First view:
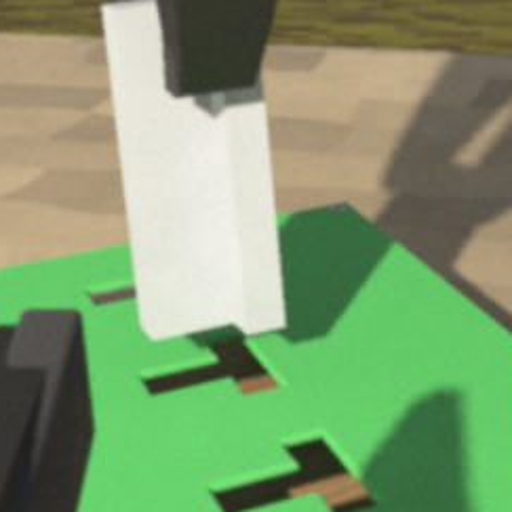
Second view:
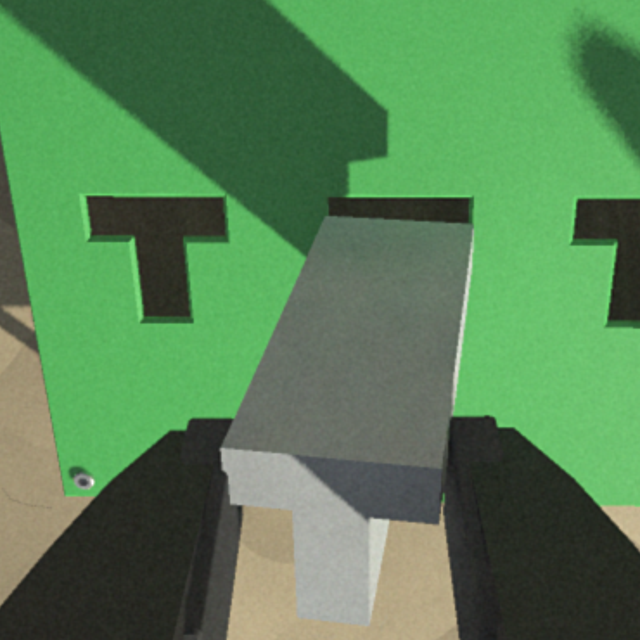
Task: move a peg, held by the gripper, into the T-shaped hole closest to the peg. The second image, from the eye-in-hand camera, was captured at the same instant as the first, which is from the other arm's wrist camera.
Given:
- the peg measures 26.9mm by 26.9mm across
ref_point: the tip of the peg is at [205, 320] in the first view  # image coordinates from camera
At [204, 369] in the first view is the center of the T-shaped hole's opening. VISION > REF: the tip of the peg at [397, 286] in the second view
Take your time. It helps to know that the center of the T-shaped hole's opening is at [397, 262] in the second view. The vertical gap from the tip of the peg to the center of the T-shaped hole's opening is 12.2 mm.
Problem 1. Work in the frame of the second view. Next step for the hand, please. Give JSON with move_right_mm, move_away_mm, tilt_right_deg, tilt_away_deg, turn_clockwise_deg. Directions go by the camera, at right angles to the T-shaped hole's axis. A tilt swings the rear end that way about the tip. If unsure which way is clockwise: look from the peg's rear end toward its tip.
{"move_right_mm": 0.0, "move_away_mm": 1.0, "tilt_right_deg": 7, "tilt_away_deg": 0, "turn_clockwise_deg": 0}

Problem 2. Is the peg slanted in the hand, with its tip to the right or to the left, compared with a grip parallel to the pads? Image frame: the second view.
Right

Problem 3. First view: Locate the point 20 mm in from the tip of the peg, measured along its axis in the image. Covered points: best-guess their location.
[196, 234]

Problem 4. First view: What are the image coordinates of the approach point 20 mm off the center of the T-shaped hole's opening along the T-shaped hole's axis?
[199, 289]

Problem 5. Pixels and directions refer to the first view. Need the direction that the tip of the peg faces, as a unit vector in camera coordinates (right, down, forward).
[0.08, 0.97, 0.25]

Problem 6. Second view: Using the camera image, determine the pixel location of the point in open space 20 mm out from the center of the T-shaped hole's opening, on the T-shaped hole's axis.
[398, 311]

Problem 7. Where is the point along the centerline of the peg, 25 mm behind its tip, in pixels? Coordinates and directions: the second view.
[379, 355]

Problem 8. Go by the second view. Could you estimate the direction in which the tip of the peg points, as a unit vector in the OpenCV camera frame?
[0.17, -0.47, 0.86]

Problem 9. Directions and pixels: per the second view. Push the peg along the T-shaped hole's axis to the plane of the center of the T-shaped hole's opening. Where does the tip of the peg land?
[397, 257]

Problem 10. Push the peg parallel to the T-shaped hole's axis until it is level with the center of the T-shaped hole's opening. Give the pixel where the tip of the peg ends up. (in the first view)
[209, 368]
